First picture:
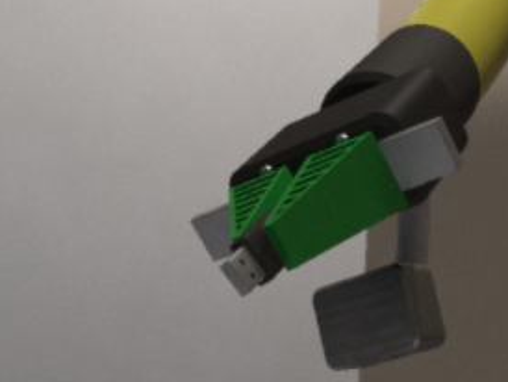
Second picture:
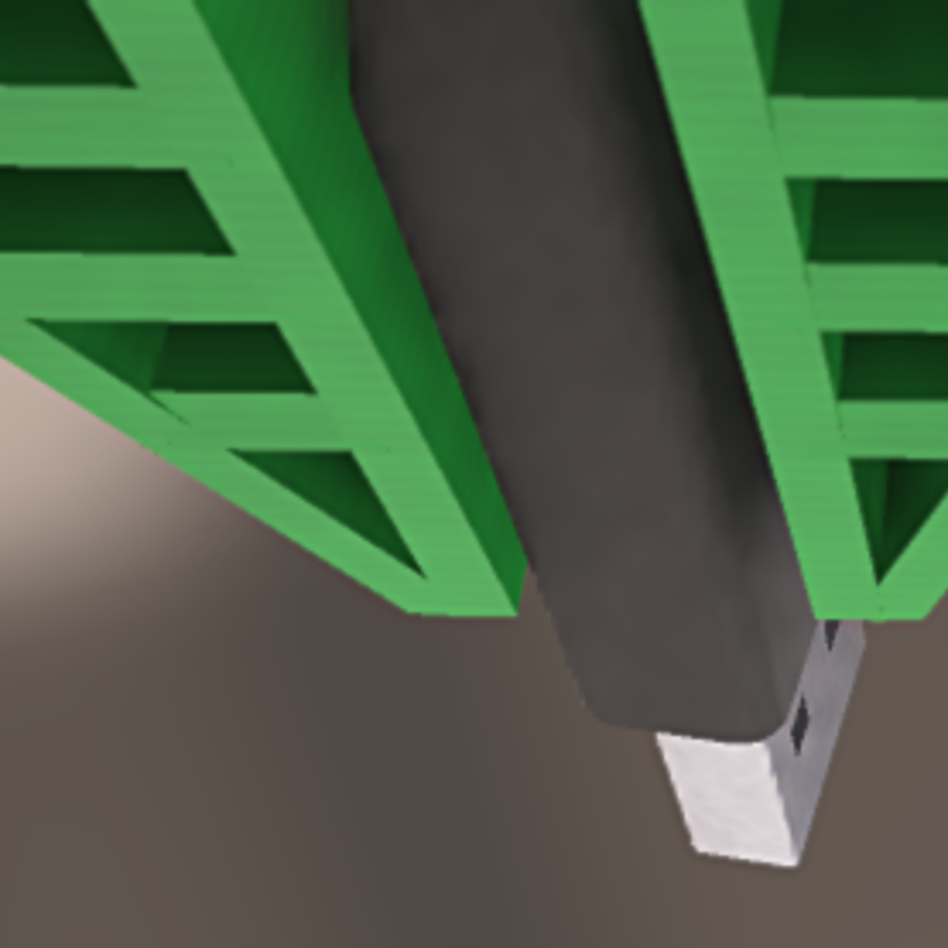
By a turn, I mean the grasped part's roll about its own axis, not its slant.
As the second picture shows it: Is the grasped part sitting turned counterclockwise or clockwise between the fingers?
Clockwise
